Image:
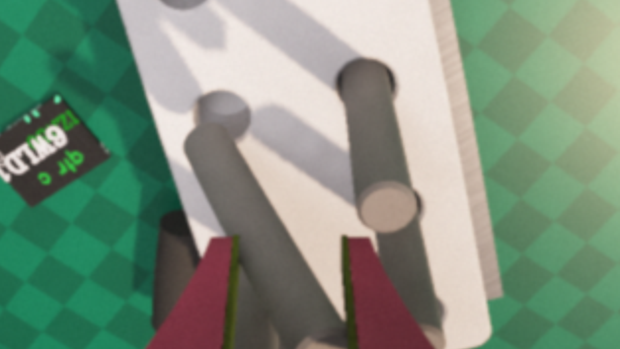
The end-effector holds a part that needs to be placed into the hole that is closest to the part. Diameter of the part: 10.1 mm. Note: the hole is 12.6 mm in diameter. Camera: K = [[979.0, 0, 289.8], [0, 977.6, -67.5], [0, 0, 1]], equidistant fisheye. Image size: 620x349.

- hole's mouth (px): (221, 118)
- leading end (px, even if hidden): (205, 141)
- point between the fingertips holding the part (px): (290, 248)
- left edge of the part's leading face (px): (185, 142)
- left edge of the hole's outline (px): (191, 113)
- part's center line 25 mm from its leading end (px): (245, 213)
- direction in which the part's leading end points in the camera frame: [-0.35, -0.35, 0.87]
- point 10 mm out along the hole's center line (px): (218, 140)
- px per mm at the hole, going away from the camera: 4.2
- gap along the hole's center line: 11.6 mm
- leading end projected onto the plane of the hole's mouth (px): (210, 115)
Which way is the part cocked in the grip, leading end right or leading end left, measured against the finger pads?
left
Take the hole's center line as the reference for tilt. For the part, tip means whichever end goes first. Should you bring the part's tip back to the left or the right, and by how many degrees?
The right, 21°
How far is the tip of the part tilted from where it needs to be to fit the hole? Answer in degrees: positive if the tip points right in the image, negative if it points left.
-21°
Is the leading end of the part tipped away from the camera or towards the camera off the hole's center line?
towards
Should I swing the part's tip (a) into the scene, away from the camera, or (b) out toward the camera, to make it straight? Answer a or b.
a
